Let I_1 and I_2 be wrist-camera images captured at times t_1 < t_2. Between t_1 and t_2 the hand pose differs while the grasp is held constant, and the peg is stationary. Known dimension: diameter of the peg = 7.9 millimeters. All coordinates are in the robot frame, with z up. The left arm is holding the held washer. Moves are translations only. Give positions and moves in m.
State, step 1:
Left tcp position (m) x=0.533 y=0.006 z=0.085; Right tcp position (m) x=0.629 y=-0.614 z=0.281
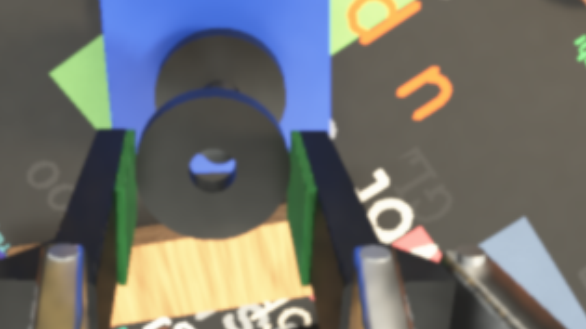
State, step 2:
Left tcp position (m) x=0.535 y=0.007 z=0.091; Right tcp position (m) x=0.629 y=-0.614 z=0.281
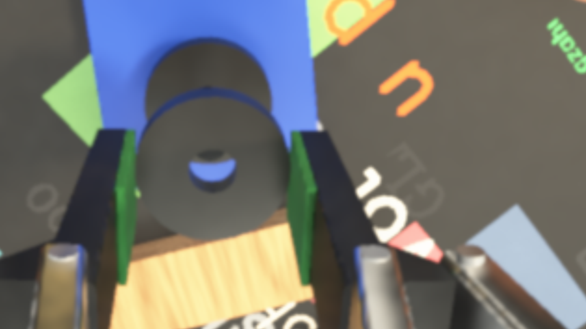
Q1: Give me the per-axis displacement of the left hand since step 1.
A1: x=0.002 y=0.001 z=0.006

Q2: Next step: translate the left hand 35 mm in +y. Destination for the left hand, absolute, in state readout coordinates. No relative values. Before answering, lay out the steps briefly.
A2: Now at x=0.535 y=0.007 z=0.091
Move by x=0.000 y=0.035 z=0.000
x: 0.535 + 0.000 = 0.535
y: 0.007 + 0.035 = 0.042
z: 0.091 + 0.000 = 0.091
So: x=0.535 y=0.042 z=0.091
